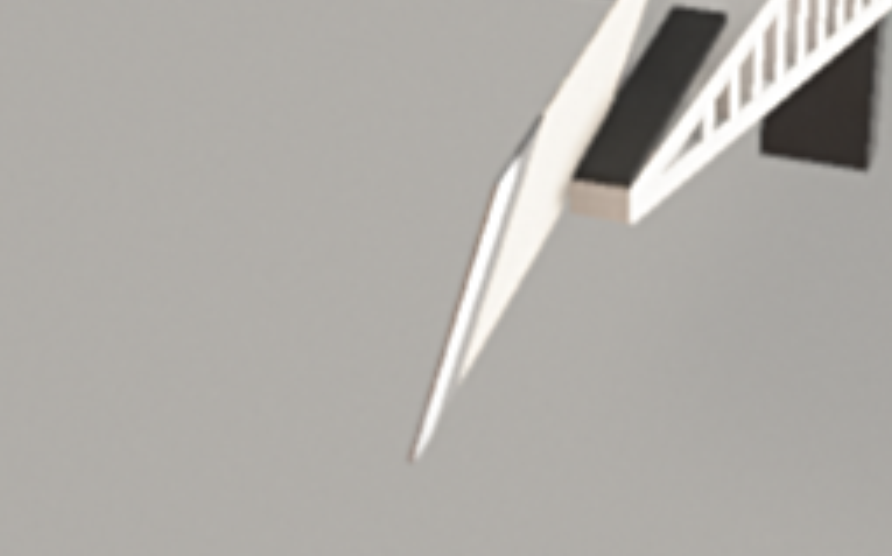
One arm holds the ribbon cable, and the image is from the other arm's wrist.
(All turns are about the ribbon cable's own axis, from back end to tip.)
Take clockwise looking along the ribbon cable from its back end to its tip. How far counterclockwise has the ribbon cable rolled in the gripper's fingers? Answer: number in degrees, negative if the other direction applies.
17

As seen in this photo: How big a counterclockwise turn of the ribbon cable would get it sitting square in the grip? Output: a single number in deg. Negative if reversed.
17

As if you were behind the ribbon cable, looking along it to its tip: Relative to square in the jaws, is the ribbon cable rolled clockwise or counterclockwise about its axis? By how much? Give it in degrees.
Counterclockwise, 17°

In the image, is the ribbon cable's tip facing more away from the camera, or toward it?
Toward
